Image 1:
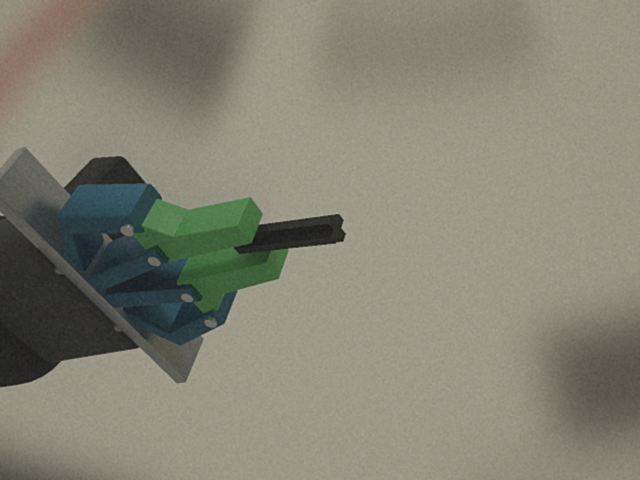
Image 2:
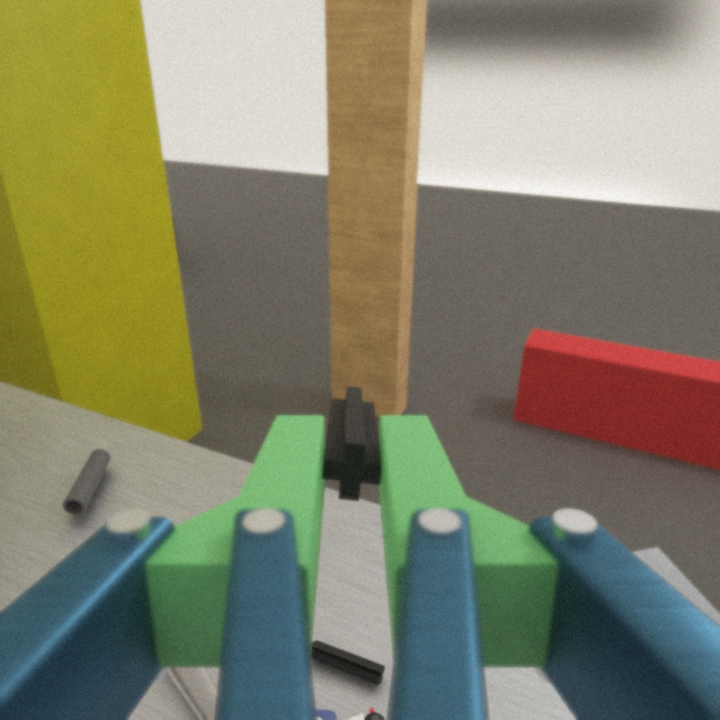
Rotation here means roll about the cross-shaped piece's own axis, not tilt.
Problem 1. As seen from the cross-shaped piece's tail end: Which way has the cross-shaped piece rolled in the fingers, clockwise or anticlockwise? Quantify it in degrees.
clockwise, 6 deg

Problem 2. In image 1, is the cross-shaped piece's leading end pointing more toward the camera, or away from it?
toward
